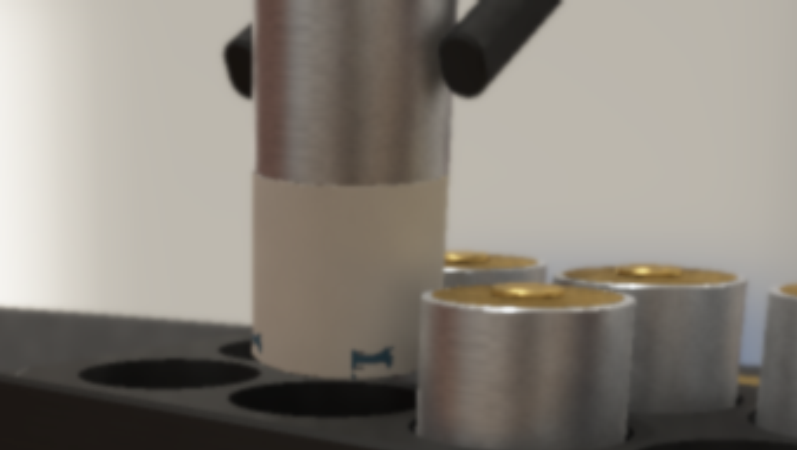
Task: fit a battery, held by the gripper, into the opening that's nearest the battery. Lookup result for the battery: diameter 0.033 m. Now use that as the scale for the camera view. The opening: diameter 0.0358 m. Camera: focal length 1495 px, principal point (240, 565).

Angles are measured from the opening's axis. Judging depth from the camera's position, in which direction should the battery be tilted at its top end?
Away from the camera's position

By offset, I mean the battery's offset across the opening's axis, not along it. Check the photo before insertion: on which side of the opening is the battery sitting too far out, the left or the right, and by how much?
The right, 3.0 mm

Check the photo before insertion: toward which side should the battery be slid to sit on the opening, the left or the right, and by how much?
The left, 3.0 mm
